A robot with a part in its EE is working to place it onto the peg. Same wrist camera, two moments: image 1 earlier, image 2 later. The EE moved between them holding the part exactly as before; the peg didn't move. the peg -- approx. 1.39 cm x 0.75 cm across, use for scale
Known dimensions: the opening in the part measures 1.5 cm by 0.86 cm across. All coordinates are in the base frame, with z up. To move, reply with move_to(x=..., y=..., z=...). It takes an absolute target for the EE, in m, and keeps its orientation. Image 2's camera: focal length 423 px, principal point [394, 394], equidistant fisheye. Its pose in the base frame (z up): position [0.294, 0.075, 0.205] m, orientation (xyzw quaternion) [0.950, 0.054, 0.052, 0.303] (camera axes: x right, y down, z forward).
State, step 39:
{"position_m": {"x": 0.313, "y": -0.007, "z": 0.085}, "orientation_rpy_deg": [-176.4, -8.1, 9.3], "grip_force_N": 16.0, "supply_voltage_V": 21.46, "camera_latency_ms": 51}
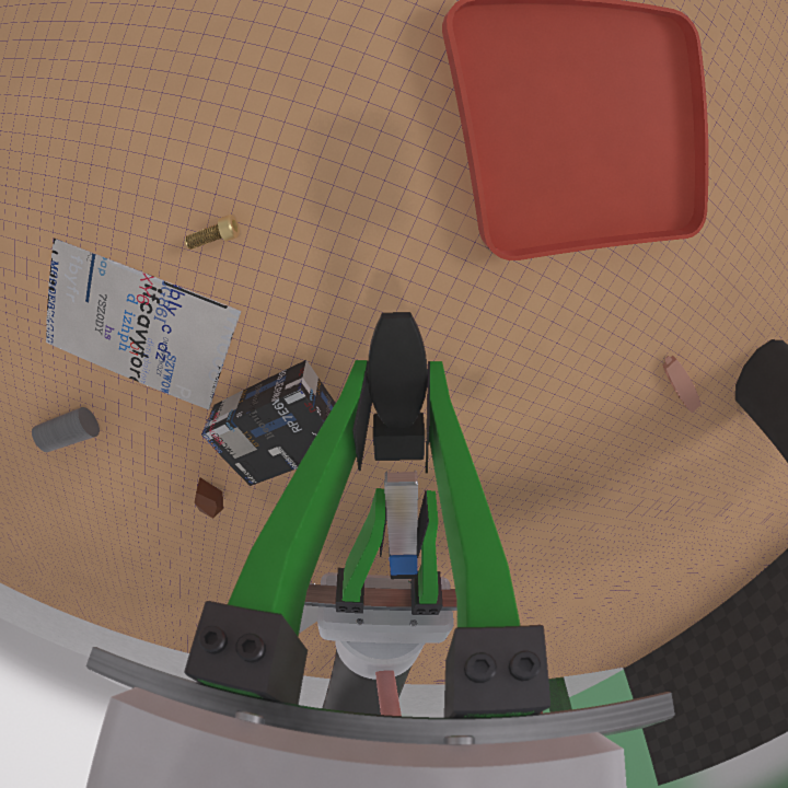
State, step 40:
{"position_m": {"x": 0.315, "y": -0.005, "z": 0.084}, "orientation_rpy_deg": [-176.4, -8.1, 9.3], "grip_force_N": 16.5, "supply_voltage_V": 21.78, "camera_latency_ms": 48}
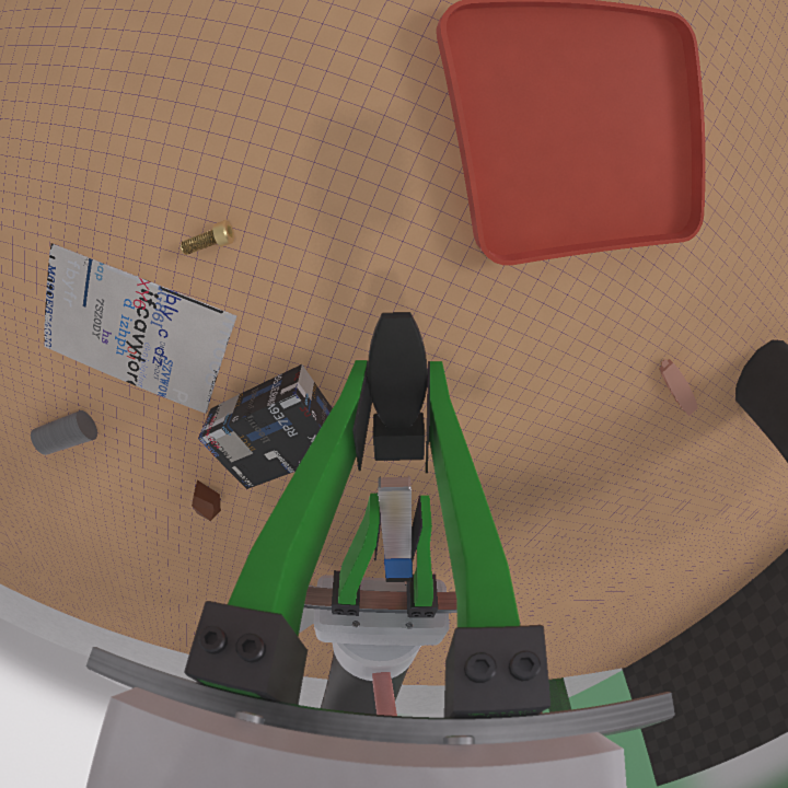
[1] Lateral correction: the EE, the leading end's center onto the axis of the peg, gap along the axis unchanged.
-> move_to(x=0.313, y=-0.005, z=0.084)

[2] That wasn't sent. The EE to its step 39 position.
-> move_to(x=0.313, y=-0.007, z=0.085)

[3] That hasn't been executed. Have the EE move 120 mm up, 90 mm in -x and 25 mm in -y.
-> move_to(x=0.225, y=-0.030, z=0.204)
